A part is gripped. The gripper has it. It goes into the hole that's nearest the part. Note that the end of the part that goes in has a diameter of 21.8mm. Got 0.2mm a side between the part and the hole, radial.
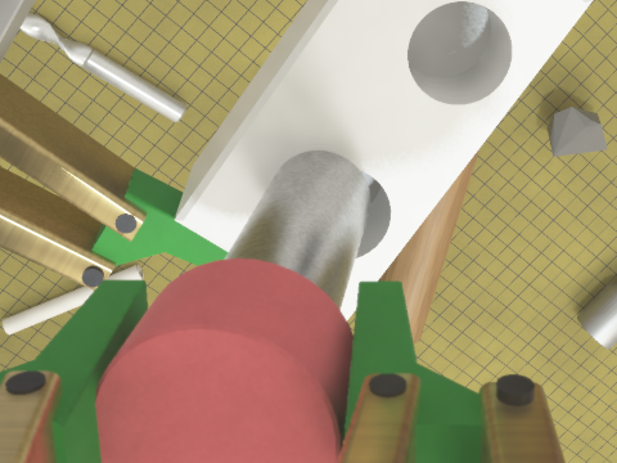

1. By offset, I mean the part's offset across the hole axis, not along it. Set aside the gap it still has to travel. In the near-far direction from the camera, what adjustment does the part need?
Move it farther from the camera.

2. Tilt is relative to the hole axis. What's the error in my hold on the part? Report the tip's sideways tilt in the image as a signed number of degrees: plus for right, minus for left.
10°

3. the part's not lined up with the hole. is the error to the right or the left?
to the left

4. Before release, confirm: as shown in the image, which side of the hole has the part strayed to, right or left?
Left

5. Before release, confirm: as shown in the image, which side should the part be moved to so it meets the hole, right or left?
Right
